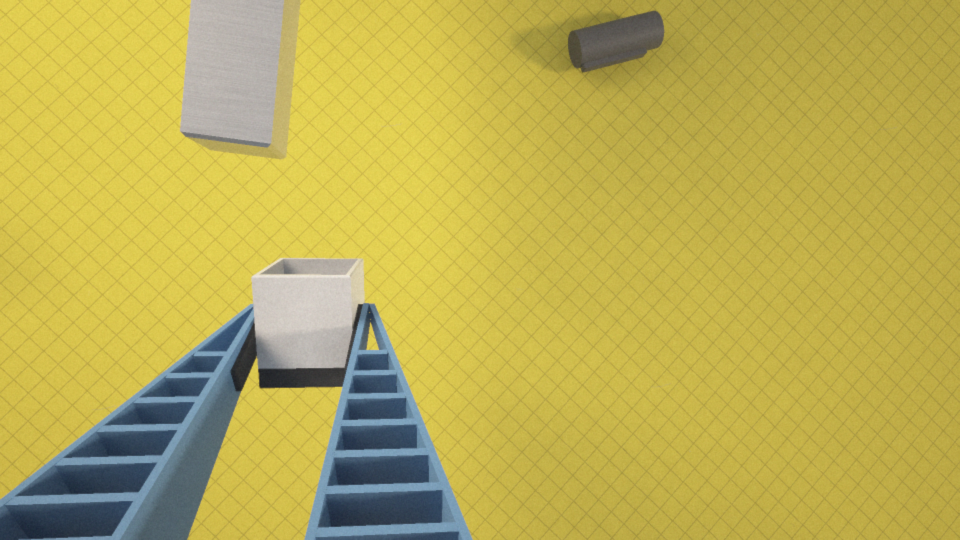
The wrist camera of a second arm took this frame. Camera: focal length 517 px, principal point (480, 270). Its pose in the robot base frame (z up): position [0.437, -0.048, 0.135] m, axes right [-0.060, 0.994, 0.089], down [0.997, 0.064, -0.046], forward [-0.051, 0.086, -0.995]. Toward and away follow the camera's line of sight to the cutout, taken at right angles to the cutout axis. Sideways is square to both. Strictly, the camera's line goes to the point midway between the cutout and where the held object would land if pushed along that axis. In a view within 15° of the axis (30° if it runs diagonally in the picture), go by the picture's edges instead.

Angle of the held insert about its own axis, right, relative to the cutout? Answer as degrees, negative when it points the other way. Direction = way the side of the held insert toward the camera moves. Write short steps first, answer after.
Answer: Across its leading end, its midline runs from (198, 144) to (275, 154)
Matched to the cutout, that would run from (200, 144) to (274, 153)
So it's rolled about 5° right
=> 5
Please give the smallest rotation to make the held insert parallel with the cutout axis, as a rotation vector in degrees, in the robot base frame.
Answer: [1, 10, 5]
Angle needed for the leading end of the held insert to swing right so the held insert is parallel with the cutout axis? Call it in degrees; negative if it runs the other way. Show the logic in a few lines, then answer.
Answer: Leading end at (237, 149)
30 mm back along its center line: (247, 37)
If it were straight, that would be at (228, 30)
The difference has a component of 17.6 px right
At about 4.19 px/mm, that's 17.6 / 4.19 = 4.2 mm
Its back end leans asin(4.2 / 30) = 8° that way, so its leading end points left
=> 8
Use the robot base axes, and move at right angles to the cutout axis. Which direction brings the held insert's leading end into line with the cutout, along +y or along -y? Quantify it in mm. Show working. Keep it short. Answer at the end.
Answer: Move right ≈ 17.6 mm, along [-0.13, 0.95, -0.27]
Move to the far side ≈ -5.3 mm, along [-0.22, -0.30, -0.93]
y: 17.6 × 0.95 + -5.3 × -0.3 = 18.3 mm
=> 18.3 mm +y
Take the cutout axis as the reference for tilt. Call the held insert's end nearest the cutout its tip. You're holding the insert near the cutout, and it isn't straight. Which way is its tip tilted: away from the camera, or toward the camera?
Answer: toward
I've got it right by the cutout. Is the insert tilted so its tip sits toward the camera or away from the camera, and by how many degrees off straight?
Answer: Tip toward the camera, 8°
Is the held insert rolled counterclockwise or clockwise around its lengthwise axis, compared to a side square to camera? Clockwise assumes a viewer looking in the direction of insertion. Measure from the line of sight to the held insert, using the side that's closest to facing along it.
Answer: Clockwise
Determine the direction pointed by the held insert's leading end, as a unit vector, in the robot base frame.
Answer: [1.00, -0.04, -0.09]
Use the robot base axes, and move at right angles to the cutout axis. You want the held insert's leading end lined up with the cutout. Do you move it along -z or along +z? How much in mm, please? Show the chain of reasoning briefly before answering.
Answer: Move right ≈ 17.6 mm, along [-0.13, 0.95, -0.27]
Move to the far side ≈ -5.3 mm, along [-0.22, -0.30, -0.93]
z: 17.6 × -0.27 + -5.3 × -0.93 = 0.2 mm
=> 0.2 mm +z
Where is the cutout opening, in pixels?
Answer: (312, 266)
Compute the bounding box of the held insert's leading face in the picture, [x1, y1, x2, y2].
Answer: [185, 136, 281, 159]
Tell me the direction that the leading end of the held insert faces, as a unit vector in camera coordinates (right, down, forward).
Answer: [-0.10, 0.99, 0.03]
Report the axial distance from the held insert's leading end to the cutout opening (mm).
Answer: 32.3
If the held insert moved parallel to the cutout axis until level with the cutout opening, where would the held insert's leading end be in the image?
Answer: (246, 265)
